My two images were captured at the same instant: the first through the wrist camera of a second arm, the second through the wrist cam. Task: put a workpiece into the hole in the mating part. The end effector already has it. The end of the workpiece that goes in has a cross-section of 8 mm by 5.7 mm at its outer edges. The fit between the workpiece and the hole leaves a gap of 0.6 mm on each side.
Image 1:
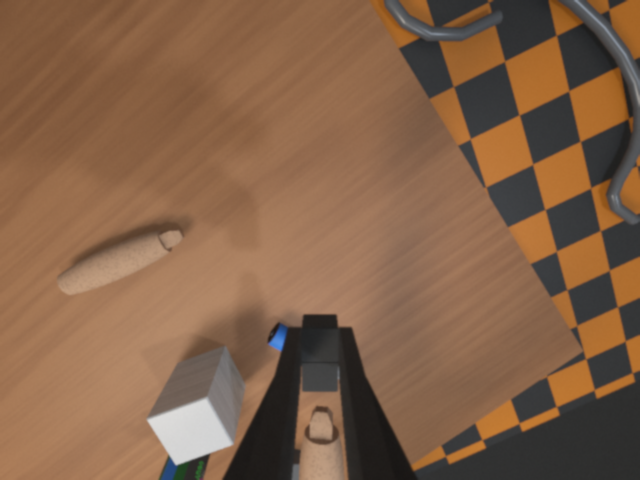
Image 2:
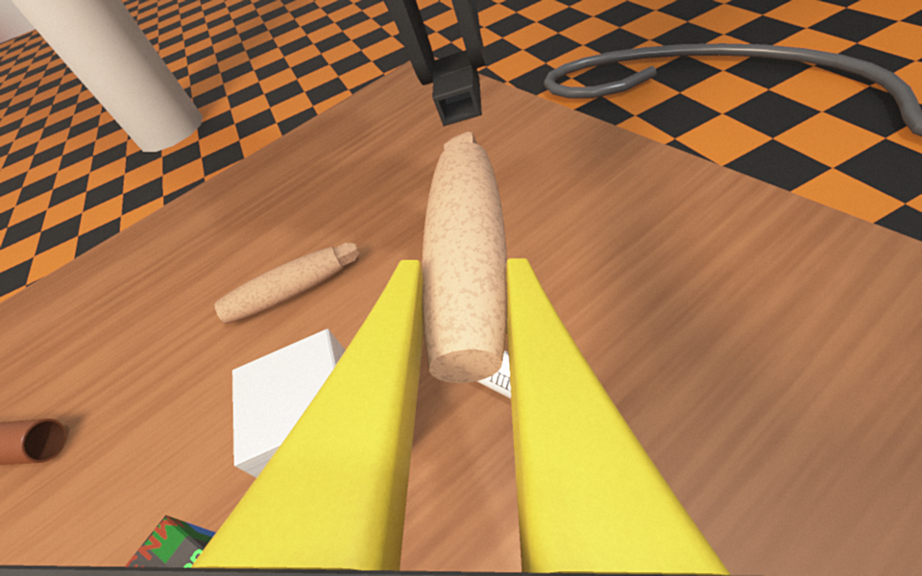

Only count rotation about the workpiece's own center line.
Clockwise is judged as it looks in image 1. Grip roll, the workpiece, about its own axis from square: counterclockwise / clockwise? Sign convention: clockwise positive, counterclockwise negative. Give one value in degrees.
22.6
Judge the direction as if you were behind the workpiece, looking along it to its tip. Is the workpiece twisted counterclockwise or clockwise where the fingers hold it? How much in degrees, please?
counterclockwise, 22.6°
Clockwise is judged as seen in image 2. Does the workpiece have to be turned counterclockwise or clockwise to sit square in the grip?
clockwise
